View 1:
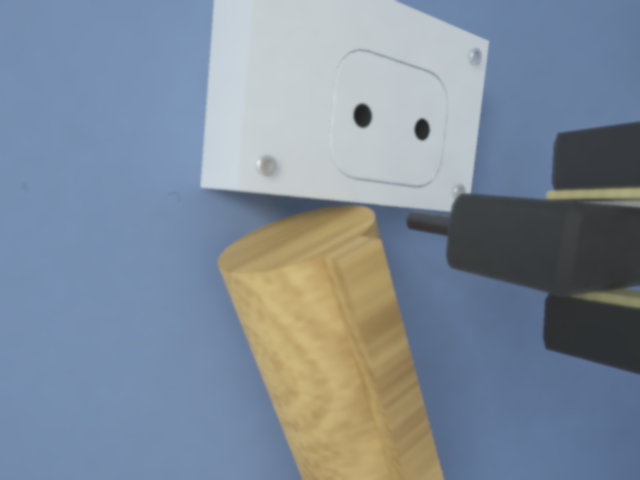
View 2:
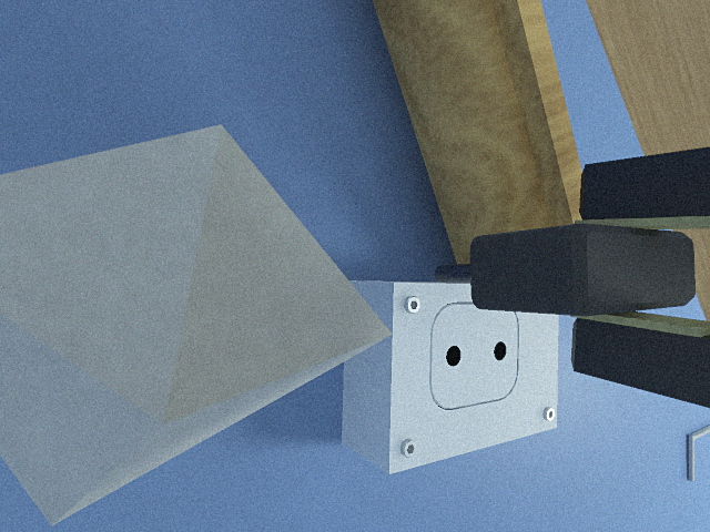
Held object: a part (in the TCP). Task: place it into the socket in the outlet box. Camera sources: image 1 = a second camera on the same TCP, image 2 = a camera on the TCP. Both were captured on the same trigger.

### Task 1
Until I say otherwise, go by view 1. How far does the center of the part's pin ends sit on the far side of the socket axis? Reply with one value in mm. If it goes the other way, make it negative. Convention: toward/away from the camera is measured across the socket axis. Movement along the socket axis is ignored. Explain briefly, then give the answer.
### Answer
View 1: tip at (439, 221), socket at (393, 123)
View 2: tip at (467, 273), socket at (477, 353)
Let g be the gap along the axis, d the offset away from view 1's camera, and s the offset downward in view 1
s ≈ 23.5 mm
In view 1 it looks 8.7 mm out along the axis: 0.67 g + 0.73 d - 0.11 s = 8.7
In view 2 it looks -5.6 mm out along the axis: 0.76 g - 0.62 d - 0.21 s = -5.6
Solving: g = 6.7 mm, d = 9.3 mm
=> 9.3

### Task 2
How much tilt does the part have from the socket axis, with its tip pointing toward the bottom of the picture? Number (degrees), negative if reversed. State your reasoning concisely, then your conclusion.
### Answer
Tip at (439, 221)
30 mm back along its center line: (559, 239)
If it were straight, that would be at (558, 234)
The difference has a component of 4.7 px toward the bottom of the picture
At about 5.2 px/mm, that's 4.7 / 5.2 = 0.9 mm
Its rear end leans asin(0.9 / 30) = 2° that way, so its tip points toward the top of the picture
=> -2

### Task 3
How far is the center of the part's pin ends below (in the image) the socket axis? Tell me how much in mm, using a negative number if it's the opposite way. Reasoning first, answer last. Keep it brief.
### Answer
Tip at (439, 221), socket at (393, 123)
Gap along the axis ≈ 6.8 mm
Pushed straight in, it lands at (419, 218)
Its miss has a component of 95.8 px toward the bottom of the picture
Scale that way ≈ 4.07 px/mm
Offset = 95.8 / 4.07 = 23.5 mm
=> 23.5

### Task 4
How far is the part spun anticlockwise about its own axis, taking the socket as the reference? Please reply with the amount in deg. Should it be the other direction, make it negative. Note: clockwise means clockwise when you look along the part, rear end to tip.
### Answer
2

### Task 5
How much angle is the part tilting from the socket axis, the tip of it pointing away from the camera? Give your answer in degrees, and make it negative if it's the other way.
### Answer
-1

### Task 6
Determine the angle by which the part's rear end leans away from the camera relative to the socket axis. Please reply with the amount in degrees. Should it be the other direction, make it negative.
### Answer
1

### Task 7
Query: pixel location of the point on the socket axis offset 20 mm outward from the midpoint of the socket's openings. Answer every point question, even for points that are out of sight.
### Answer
(460, 113)

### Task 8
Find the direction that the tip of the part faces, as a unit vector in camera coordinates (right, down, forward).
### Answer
[-0.56, -0.15, 0.82]

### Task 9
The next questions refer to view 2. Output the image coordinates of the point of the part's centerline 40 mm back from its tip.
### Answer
(634, 269)

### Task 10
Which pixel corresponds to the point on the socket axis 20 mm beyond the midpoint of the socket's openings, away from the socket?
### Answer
(541, 366)

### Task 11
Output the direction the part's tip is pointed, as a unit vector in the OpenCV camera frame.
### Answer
[-0.52, 0.03, 0.85]

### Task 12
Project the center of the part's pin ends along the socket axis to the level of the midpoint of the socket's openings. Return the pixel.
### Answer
(448, 273)

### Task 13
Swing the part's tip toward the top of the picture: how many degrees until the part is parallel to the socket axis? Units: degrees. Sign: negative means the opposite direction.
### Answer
1

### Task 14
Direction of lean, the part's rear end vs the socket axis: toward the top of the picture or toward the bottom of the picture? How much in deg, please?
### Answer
Up, 1°
